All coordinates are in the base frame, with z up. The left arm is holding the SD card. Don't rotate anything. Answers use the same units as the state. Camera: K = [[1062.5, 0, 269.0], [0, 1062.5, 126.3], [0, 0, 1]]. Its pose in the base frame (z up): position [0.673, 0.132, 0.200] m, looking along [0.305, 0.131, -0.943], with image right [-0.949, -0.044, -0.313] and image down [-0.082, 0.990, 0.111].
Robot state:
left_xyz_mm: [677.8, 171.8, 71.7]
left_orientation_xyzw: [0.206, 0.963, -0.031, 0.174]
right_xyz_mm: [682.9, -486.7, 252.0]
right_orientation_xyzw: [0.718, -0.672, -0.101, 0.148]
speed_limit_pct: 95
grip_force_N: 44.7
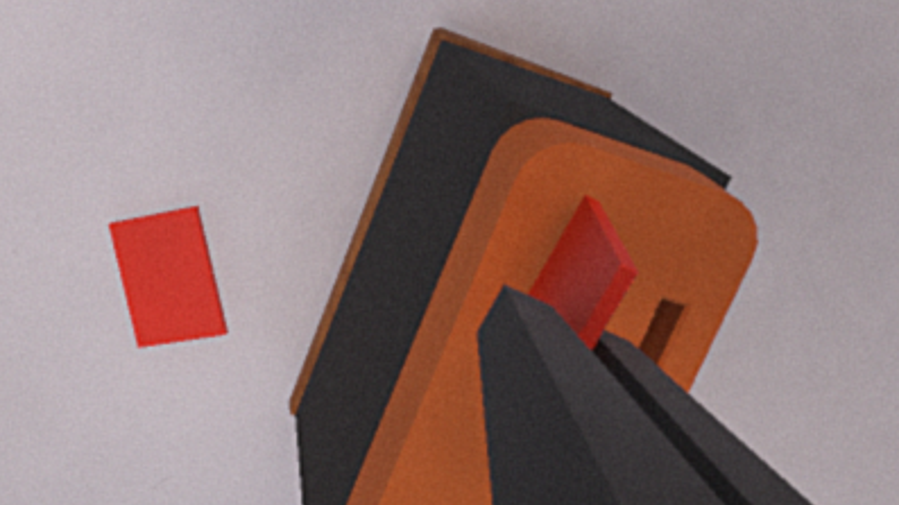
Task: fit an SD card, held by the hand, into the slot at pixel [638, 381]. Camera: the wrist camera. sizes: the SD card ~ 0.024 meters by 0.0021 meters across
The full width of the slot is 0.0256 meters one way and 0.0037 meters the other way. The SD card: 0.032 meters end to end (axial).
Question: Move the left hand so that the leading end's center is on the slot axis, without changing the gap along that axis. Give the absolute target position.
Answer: [663.6, 189.1, 64.7]
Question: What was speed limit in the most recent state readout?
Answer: 95%
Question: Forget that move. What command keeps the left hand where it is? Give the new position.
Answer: [677.8, 171.8, 71.7]
